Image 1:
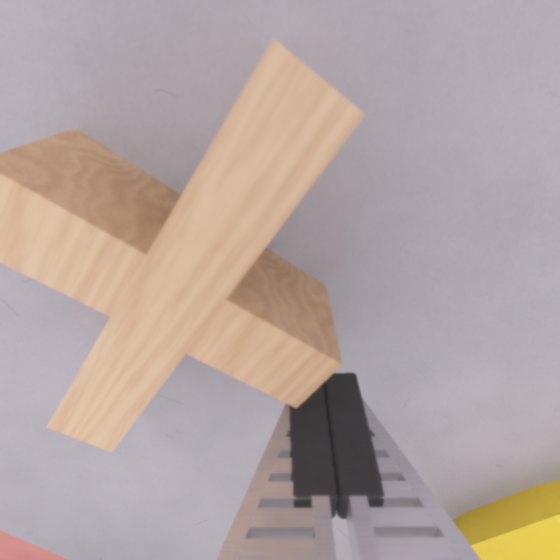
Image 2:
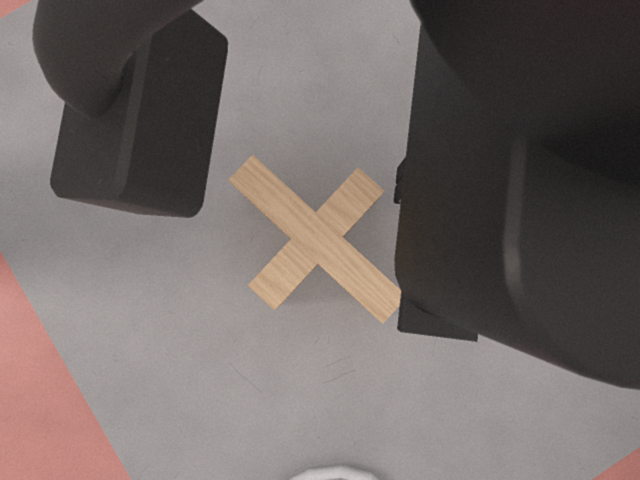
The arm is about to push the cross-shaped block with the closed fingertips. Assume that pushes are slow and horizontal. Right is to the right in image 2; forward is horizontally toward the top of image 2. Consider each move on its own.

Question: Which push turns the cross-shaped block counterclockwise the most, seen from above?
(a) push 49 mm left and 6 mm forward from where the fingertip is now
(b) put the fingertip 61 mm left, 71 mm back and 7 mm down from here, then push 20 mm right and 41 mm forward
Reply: (a)

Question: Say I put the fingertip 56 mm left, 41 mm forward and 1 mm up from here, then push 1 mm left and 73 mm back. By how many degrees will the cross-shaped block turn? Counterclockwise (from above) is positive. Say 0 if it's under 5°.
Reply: 52

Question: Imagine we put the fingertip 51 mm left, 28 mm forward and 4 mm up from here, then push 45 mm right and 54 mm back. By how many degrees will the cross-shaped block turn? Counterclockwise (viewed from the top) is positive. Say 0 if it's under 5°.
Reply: -53

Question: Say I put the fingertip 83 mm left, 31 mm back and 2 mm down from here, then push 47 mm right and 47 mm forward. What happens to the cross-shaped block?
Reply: It slides, and turns clockwise by about 50° (seen from above).

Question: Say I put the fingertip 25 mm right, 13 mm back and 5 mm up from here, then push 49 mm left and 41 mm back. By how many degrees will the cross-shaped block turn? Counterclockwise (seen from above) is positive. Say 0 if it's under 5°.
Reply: -32

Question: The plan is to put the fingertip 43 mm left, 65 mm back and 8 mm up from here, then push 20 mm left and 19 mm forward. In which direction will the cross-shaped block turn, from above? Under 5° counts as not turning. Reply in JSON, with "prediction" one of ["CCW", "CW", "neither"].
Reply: {"prediction": "CW"}
